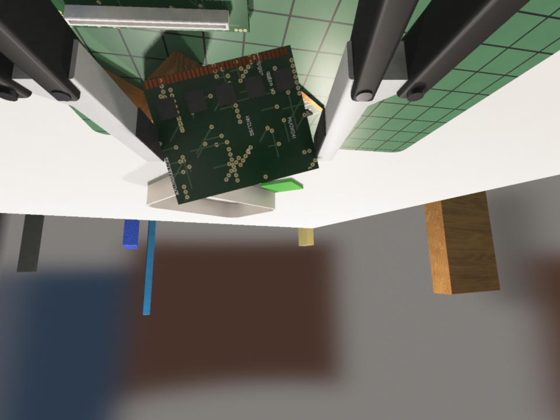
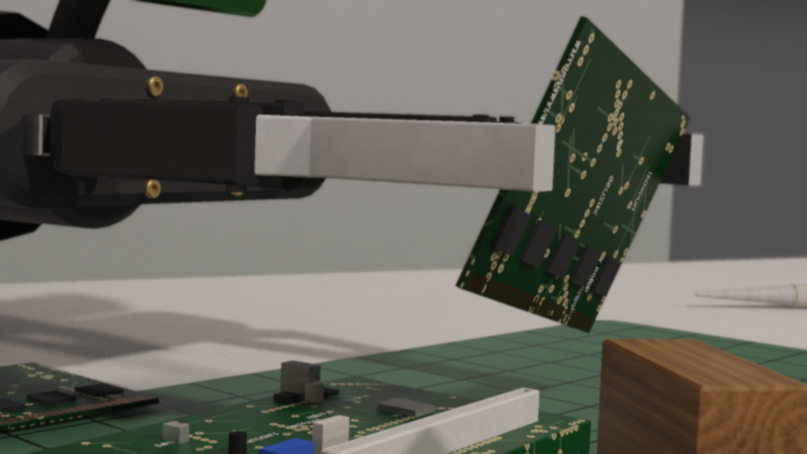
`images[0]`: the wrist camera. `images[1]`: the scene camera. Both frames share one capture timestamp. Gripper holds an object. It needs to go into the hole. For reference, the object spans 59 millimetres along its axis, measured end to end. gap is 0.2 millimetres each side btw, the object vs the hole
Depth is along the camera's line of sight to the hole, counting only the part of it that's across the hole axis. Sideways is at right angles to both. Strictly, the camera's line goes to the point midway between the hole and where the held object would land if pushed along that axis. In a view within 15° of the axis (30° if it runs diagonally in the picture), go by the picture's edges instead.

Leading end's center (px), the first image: (216, 63)
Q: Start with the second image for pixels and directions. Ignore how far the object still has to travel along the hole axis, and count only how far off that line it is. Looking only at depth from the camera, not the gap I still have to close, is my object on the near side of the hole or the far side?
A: It's on the far side.
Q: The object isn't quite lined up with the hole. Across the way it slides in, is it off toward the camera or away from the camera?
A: away
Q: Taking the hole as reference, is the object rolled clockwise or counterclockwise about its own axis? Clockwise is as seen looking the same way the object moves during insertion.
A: Counterclockwise
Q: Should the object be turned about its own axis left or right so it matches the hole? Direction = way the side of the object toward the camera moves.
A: Left
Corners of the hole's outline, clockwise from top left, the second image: (334, 447), (522, 389), (529, 391), (343, 449)
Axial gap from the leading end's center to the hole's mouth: 18.2 mm
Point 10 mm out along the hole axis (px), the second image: (445, 367)
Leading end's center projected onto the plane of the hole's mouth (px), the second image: (525, 393)
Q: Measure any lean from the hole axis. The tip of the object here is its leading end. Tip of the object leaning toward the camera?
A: Yes
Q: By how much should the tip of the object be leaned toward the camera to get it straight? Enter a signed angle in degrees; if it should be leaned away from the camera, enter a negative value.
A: -4°
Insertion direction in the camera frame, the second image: [-0.04, 1.00, 0.08]
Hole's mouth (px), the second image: (443, 416)
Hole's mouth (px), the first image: (148, 24)
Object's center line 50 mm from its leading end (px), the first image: (244, 169)
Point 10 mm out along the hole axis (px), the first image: (147, 43)
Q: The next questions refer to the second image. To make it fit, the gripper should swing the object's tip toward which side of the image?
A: Right
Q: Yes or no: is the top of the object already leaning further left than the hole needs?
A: no
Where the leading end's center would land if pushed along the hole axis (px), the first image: (217, 29)
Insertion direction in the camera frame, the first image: [-0.01, -0.98, 0.18]
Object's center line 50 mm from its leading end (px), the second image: (625, 107)
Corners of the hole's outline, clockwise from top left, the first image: (70, 20), (223, 25), (223, 28), (72, 23)
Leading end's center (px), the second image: (529, 312)
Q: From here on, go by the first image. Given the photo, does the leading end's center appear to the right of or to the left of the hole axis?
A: Right
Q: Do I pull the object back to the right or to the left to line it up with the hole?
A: left
